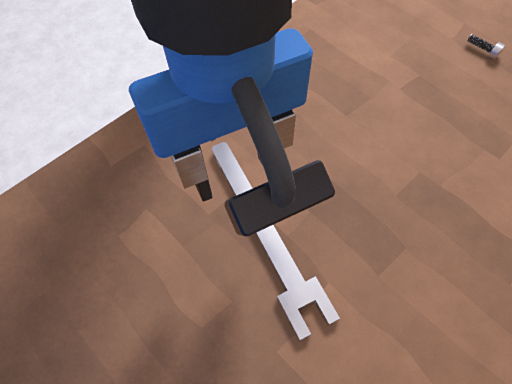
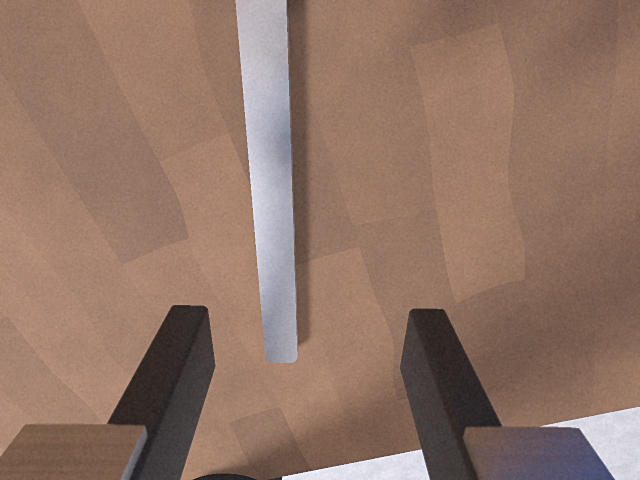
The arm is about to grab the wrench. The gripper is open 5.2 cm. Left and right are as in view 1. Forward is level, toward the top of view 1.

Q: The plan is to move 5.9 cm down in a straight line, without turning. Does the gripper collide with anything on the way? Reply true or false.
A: false
